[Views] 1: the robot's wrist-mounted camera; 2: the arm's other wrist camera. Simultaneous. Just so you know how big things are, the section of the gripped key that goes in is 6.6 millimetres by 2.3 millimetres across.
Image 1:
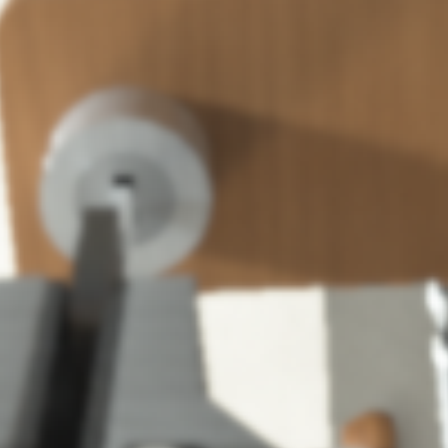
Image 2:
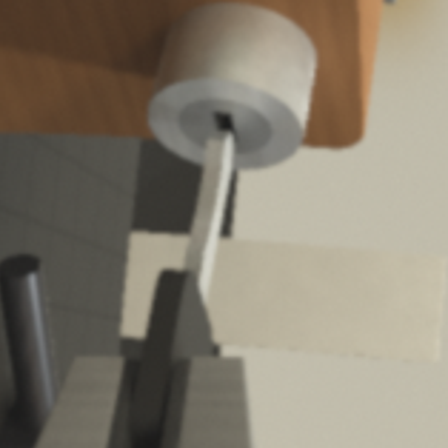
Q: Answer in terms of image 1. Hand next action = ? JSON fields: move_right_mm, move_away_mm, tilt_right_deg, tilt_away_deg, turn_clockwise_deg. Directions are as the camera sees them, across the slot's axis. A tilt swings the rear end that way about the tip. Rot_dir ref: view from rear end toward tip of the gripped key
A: {"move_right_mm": 0.0, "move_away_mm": -0.1, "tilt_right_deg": 0, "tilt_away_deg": 0, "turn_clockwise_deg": 0}

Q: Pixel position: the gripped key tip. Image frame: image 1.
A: (123, 205)

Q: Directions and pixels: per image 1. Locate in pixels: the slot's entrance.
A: (124, 200)

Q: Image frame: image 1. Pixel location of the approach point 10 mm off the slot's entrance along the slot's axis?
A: (119, 232)

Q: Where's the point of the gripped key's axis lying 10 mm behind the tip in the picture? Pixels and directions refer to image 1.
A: (119, 238)

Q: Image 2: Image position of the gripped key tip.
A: (223, 135)

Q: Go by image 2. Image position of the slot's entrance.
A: (225, 126)

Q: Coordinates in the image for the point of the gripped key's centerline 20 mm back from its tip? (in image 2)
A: (196, 268)

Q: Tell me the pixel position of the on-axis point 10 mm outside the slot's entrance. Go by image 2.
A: (212, 190)

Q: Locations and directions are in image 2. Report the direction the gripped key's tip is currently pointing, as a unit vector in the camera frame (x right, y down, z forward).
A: [0.10, -0.93, 0.37]

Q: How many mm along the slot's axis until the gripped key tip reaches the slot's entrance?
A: 1.4 mm

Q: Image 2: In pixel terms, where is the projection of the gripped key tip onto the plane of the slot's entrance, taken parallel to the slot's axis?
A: (224, 126)

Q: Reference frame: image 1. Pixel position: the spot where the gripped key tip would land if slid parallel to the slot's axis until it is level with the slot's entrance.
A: (124, 200)
